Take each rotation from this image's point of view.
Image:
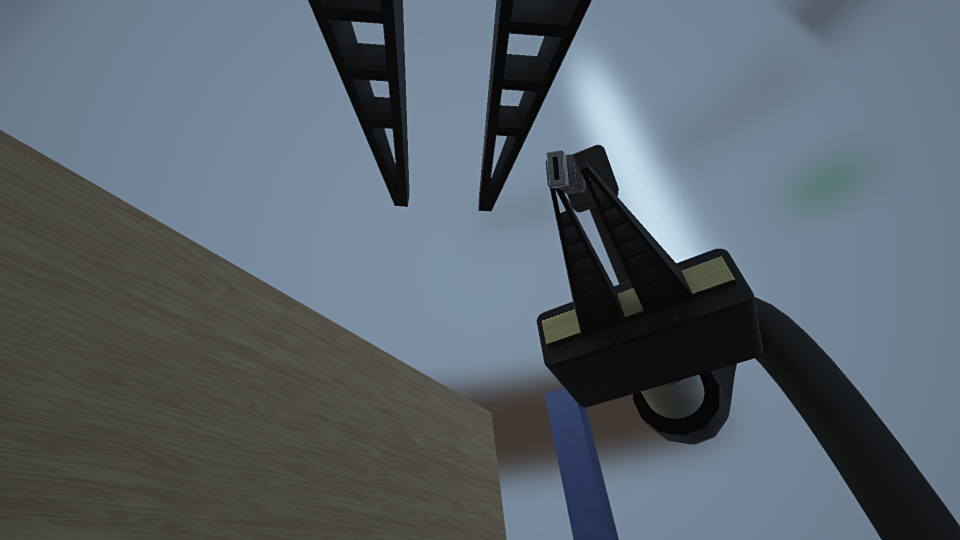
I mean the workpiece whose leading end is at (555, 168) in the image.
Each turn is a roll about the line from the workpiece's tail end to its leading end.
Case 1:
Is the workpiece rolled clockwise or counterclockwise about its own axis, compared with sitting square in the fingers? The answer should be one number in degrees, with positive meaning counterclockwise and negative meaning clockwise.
-17
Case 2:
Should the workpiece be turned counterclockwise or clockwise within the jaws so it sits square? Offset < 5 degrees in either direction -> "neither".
Counterclockwise
